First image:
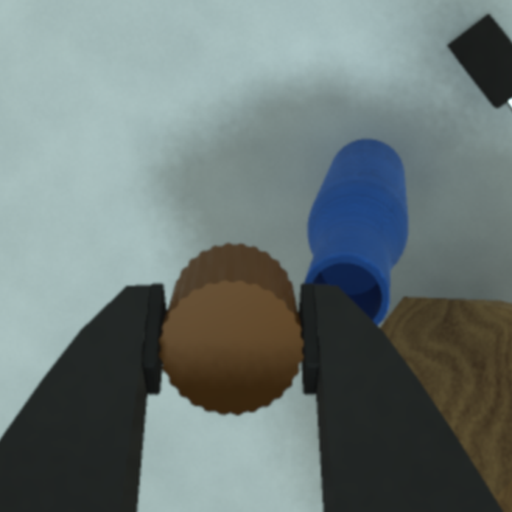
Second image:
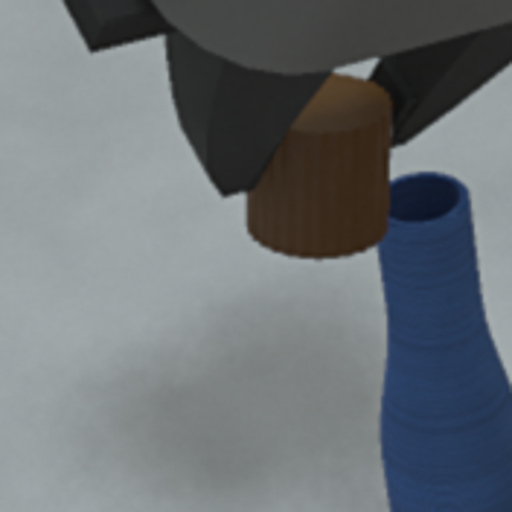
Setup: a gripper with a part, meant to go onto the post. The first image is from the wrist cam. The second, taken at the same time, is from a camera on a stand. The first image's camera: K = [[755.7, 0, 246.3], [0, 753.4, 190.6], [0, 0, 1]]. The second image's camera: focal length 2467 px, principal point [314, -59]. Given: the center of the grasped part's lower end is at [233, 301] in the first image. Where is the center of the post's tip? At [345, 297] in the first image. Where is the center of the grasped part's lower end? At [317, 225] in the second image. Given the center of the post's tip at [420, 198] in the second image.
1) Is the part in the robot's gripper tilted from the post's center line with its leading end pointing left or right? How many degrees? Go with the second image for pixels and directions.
9 deg left

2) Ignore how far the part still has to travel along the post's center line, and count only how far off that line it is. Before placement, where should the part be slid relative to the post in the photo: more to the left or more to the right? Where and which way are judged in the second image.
It should be slid more to the right.

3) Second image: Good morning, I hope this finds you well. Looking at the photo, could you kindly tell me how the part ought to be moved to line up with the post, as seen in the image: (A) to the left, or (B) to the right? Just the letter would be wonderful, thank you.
B

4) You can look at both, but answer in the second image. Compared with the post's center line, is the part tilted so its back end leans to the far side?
yes

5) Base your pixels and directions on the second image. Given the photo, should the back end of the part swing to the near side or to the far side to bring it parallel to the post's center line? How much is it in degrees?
6 deg to the near side

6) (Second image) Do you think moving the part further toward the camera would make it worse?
Yes

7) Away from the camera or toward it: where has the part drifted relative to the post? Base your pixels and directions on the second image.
Toward it
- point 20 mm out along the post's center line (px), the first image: [337, 344]
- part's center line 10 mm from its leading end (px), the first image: [232, 324]
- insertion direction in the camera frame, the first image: [0.19, -0.21, 0.96]
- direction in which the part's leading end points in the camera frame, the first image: [0.00, -0.20, 0.98]
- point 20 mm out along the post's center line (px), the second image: [404, 84]
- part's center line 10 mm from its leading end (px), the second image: [318, 163]
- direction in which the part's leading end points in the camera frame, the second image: [-0.01, 0.93, 0.36]
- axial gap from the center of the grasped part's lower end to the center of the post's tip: 5 mm
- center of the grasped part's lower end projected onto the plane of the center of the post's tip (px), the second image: [321, 251]
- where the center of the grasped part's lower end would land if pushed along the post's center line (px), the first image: [239, 292]

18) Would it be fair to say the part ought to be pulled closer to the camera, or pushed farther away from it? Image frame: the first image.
pulled

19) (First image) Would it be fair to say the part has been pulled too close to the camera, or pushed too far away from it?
pushed
